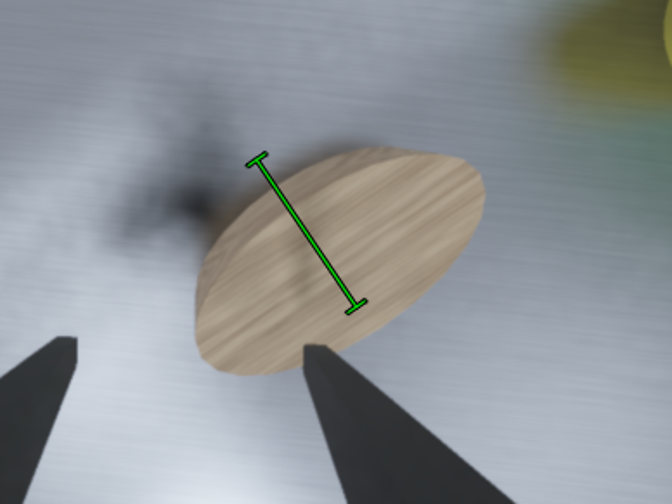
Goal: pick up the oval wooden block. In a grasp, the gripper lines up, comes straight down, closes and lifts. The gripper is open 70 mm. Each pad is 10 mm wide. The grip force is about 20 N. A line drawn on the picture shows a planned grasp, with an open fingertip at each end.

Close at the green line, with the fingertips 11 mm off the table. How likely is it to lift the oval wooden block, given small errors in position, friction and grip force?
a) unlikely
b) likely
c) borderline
b
